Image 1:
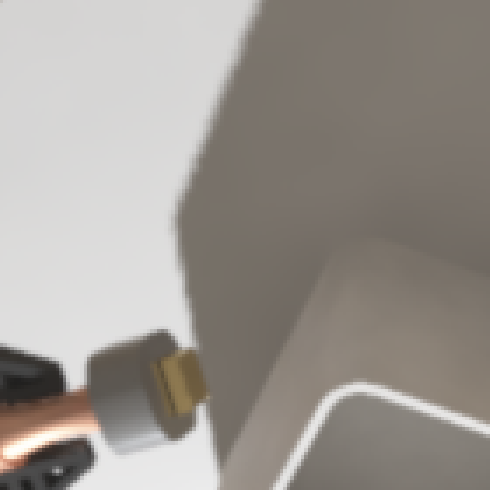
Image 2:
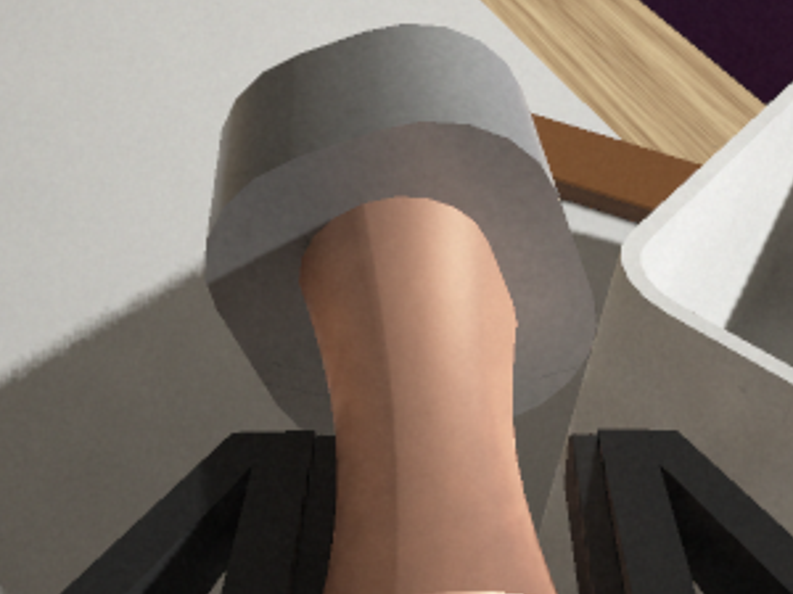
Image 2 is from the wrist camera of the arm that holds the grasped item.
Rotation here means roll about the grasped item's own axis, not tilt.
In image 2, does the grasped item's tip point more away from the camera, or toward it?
Away
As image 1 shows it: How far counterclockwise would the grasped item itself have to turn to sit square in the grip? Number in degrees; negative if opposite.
19
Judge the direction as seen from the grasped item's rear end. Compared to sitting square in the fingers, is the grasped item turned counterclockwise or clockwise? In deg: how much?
Counterclockwise, 19 degrees
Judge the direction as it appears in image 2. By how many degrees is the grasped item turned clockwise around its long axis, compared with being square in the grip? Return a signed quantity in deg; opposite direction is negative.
-19
